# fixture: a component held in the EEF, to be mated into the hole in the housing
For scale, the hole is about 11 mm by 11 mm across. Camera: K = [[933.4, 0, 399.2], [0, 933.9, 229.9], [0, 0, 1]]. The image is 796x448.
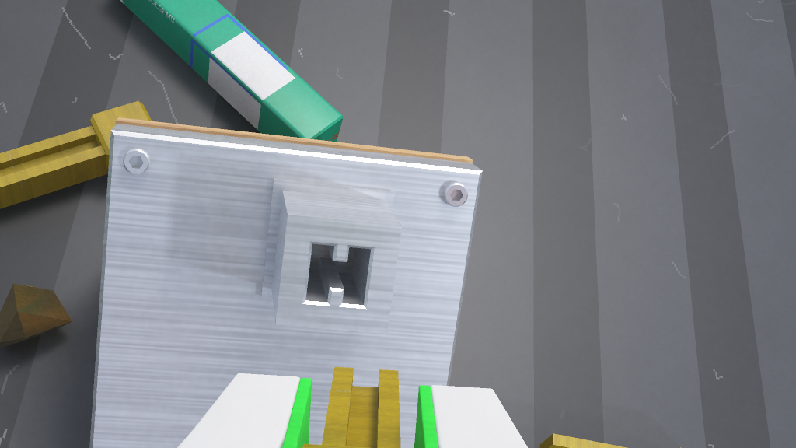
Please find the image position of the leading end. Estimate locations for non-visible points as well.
[364, 398]

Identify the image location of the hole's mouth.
[338, 275]

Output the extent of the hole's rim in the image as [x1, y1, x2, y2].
[306, 245, 371, 305]

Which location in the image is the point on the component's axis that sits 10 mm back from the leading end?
[362, 424]

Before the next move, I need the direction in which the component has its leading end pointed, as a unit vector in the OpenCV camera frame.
[-0.01, -0.19, 0.98]

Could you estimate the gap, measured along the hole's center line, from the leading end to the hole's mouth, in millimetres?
33

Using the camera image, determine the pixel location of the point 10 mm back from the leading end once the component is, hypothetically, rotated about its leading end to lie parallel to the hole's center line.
[373, 427]

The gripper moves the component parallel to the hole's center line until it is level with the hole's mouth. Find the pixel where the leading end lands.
[342, 326]

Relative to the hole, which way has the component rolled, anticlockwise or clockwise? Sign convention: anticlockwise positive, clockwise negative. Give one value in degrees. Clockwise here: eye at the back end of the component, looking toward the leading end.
4

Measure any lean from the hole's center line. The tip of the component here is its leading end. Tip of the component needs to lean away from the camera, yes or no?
No

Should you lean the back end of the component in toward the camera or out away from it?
away

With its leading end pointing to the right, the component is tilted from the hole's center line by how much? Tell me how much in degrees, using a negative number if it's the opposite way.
7

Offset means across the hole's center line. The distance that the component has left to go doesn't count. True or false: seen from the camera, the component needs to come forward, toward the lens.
True

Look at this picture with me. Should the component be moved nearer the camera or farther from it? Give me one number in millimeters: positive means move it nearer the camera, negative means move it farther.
+10 mm
